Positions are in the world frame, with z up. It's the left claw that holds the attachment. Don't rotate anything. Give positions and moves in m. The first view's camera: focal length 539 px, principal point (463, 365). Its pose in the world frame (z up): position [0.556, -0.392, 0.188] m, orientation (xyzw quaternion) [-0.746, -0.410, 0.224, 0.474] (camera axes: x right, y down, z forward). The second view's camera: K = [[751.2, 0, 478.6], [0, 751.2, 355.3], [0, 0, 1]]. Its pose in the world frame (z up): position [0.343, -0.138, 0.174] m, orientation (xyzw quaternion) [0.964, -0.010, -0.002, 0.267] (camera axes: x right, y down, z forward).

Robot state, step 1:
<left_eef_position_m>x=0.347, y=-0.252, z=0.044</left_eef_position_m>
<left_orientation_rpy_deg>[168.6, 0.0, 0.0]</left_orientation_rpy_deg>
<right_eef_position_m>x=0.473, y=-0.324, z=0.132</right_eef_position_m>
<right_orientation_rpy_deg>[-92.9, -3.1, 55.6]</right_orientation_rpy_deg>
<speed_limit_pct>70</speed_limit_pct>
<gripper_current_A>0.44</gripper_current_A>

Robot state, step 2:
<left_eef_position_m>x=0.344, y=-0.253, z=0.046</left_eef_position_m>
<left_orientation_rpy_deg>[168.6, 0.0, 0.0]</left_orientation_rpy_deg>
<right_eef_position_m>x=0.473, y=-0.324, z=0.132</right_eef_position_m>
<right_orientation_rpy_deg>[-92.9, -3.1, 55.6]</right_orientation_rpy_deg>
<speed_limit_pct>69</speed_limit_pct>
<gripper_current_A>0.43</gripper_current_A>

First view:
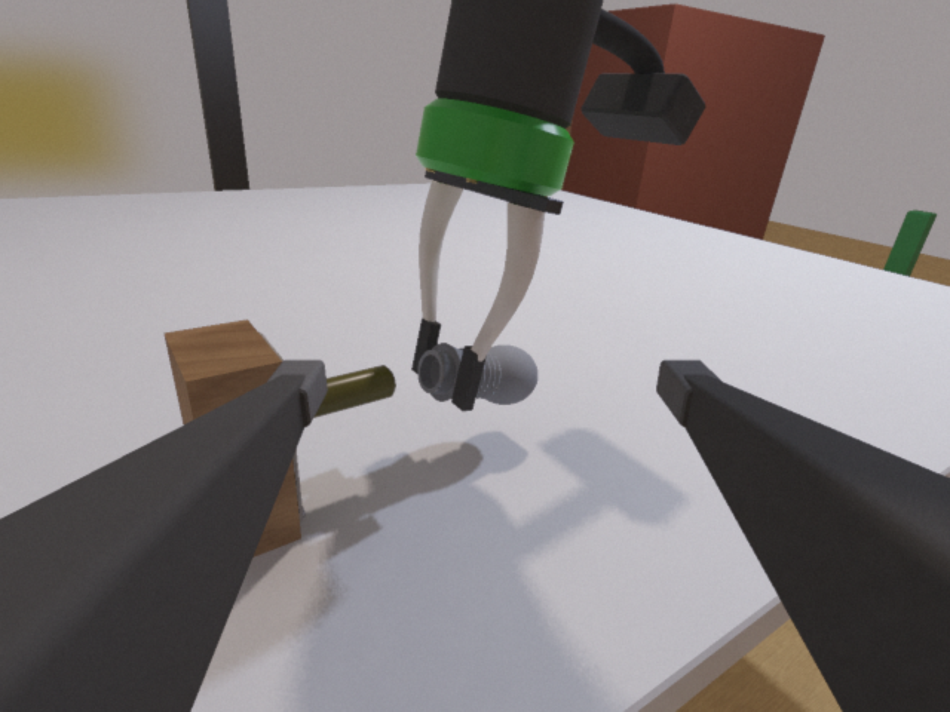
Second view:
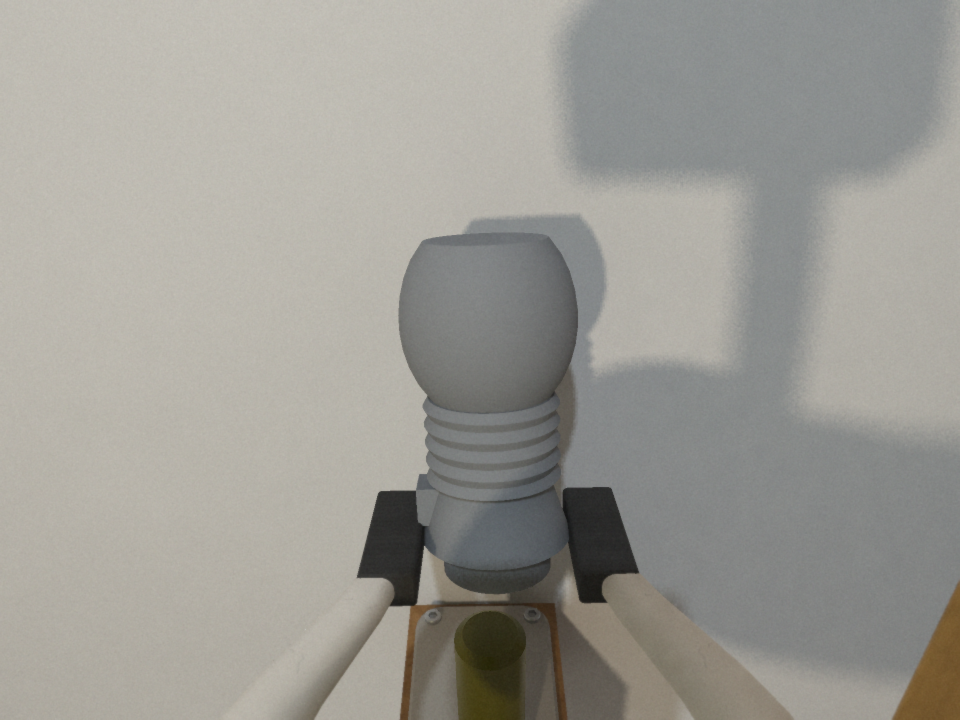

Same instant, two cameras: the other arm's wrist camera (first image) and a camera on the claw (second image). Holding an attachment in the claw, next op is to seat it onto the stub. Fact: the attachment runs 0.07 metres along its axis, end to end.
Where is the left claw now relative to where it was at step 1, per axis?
x=-0.003, y=-0.001, z=0.002
